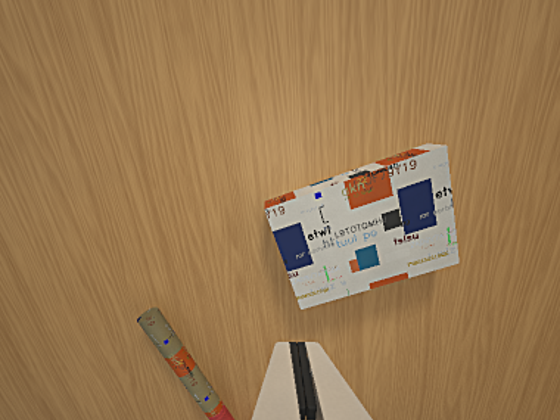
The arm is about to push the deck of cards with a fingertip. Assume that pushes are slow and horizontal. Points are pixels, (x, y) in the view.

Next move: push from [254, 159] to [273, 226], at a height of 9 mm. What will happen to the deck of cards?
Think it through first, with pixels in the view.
In the view, it goes mostly down.
The center of mass is at [360, 231].
The push's line passes left of the center of mass.
Pushing down, left of the center of mass, turns it counterclockwise.
Answer: It slides, and turns counterclockwise by about 15° (seen from above).
